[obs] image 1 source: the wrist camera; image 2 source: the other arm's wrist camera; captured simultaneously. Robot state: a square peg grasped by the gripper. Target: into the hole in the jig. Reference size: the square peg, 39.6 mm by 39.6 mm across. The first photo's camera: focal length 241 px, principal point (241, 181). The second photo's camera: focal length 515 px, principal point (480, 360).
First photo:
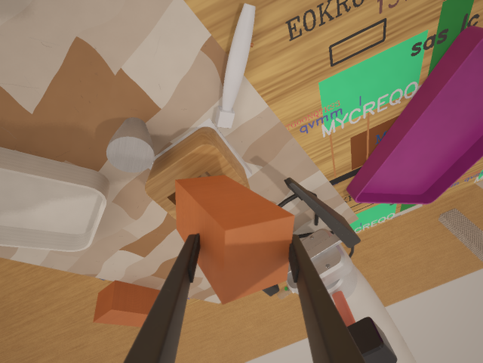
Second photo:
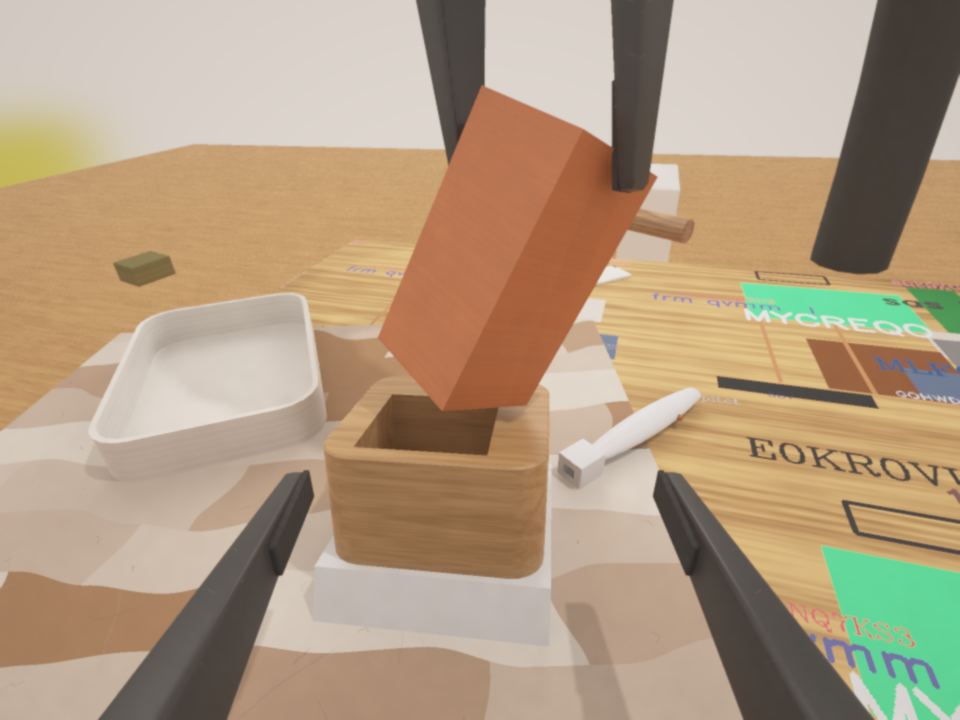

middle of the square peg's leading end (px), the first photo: (201, 201)
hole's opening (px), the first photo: (202, 200)
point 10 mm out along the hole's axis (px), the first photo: (202, 207)
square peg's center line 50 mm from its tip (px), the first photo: (230, 229)
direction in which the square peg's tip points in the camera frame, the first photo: [-0.49, -0.27, 0.83]
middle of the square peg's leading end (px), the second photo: (453, 372)
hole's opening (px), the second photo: (433, 421)
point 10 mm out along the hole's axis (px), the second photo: (432, 393)
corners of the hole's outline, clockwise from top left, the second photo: (392, 394), (500, 399), (487, 455), (353, 447)
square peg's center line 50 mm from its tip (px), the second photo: (519, 238)
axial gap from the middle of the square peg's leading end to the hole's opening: 0.0147 m
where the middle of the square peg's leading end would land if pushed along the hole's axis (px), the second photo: (454, 411)
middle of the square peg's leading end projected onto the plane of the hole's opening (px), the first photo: (201, 191)
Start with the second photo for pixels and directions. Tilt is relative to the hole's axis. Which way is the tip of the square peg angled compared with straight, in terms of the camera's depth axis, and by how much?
Away from the camera, 7°
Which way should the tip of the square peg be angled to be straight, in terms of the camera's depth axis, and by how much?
Toward the camera, 7°
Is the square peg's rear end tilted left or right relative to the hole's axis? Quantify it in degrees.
right, 25°
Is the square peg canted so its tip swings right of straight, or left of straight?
Left
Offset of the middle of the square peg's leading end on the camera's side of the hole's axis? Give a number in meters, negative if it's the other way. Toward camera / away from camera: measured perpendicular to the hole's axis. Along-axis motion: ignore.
-0.0070
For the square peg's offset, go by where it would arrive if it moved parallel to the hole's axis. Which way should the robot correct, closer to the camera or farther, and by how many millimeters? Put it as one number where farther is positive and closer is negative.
-7.0 mm
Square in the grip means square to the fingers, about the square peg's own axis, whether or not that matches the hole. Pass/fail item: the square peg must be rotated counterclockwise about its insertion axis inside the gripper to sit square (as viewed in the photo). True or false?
True
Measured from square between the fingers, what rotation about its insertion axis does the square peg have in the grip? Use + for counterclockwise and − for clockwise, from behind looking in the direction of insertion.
-3°
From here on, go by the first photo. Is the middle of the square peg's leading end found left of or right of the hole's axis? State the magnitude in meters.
left, 0.0009 m
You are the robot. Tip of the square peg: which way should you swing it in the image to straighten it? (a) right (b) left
a
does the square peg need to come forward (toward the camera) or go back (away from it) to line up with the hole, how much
back, 9.9 mm
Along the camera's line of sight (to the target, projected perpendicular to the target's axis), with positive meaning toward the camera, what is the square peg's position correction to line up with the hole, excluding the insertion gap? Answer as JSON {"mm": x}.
{"mm": -9.9}
